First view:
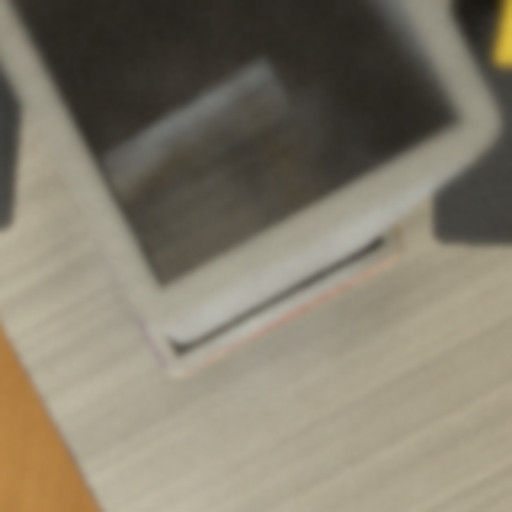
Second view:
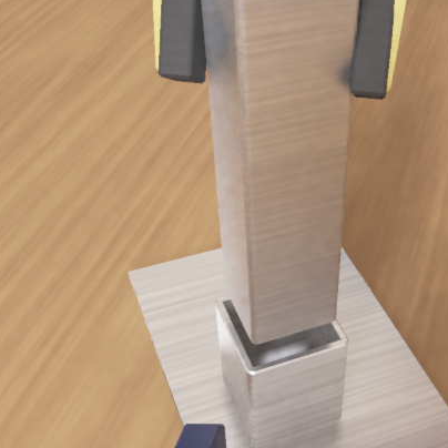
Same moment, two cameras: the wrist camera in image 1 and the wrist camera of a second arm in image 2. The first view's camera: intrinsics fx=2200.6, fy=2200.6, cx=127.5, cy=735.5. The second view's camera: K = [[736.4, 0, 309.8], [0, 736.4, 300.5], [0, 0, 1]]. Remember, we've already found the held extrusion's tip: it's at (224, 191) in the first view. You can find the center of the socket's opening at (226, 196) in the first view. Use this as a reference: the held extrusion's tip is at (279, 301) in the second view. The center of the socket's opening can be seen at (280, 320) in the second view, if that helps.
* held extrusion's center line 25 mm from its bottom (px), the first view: (225, 165)
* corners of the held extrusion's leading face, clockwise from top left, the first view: (69, 144), (272, 29), (379, 237), (177, 348)
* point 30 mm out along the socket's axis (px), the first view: (227, 166)
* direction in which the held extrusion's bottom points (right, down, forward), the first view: [0.04, -0.17, 0.99]
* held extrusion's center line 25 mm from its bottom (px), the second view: (279, 215)
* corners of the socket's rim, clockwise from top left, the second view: (222, 301), (305, 278), (341, 339), (252, 367)
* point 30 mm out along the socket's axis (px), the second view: (279, 220)
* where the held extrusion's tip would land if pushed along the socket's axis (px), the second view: (279, 320)
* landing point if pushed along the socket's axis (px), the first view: (224, 196)
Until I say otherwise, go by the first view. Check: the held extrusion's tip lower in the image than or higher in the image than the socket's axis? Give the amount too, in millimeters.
0.0 mm
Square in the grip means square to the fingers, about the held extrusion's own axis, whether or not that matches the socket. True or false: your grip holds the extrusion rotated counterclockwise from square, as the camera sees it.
True
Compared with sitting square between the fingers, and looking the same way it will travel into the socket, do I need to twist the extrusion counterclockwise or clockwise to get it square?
clockwise
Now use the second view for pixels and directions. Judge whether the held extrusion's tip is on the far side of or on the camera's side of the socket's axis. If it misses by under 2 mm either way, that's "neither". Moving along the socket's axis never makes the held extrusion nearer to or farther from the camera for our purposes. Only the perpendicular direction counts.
neither
